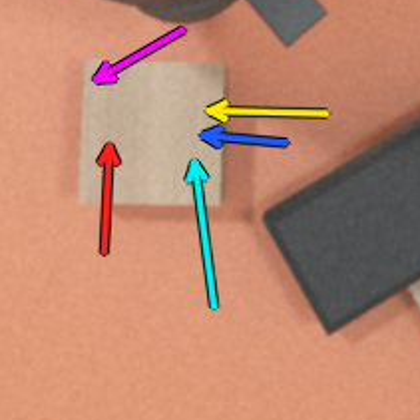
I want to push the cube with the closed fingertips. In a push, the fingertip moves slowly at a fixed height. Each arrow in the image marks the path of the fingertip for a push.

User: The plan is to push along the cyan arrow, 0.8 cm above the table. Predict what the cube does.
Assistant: It slides, and turns counterclockwise by about 20° (seen from above).
